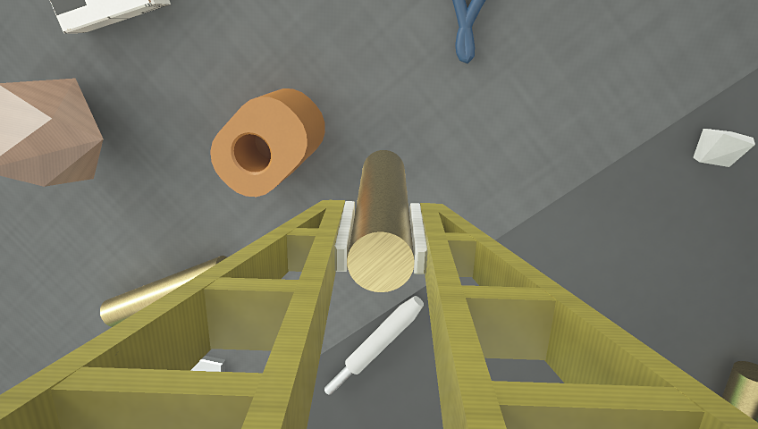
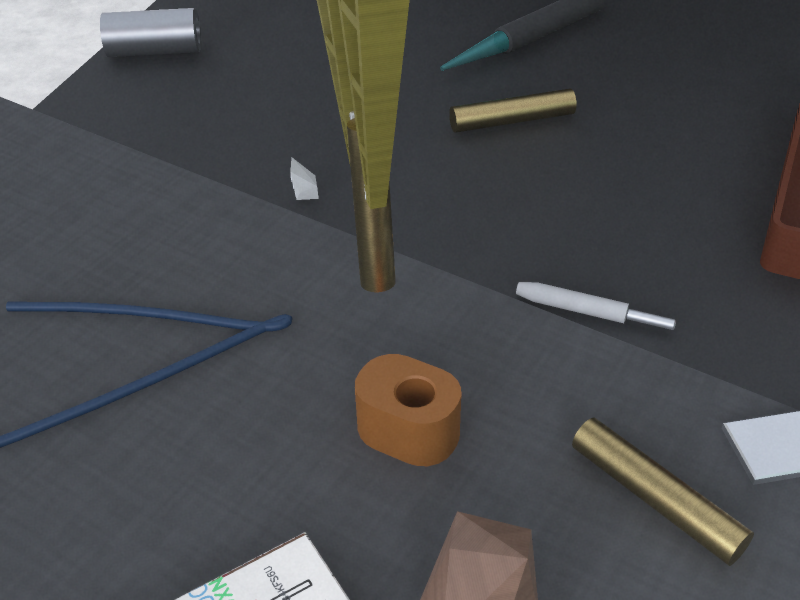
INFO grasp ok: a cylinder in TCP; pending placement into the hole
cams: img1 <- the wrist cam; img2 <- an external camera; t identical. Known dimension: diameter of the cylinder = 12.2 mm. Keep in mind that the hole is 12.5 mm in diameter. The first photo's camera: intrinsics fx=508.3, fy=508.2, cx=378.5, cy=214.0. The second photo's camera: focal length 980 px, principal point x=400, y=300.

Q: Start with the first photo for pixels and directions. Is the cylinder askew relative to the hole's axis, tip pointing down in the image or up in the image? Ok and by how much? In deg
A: Up, 1 degree

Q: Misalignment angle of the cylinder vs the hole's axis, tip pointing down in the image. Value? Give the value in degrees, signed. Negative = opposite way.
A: -1

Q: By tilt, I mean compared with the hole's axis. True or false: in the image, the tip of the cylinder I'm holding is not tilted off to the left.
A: False

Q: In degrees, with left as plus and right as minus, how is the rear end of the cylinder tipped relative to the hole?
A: -9°

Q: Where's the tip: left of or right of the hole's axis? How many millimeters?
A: Right, 44.2 mm

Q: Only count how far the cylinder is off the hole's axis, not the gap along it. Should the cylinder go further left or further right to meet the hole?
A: left

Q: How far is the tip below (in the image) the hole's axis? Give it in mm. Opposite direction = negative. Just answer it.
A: 0.8

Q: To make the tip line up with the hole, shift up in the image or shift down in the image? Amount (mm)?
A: Up, 0.8 mm
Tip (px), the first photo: x=383, y=170
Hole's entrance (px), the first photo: x=251, y=154
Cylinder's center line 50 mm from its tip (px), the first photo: x=381, y=241
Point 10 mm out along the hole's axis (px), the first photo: x=238, y=161
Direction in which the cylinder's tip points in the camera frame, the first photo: [0.02, -0.36, 0.93]
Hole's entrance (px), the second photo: x=415, y=391
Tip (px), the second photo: x=378, y=282
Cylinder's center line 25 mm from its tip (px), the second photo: x=373, y=219
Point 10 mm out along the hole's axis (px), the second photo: x=415, y=369
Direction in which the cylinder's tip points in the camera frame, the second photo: [0.05, 0.83, 0.56]
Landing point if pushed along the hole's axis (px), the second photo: x=378, y=301
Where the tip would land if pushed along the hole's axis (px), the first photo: x=388, y=162
